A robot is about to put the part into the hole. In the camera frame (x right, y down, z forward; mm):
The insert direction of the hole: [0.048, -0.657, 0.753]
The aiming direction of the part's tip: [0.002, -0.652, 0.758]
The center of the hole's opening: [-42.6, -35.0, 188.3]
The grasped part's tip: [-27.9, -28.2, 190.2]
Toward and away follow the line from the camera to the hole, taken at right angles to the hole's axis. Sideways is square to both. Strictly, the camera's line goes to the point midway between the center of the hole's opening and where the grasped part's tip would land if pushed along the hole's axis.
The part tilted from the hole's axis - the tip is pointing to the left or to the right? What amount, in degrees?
2° left
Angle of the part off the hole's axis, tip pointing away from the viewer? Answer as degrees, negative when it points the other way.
1
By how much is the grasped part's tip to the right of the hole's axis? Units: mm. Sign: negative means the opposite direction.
16.2
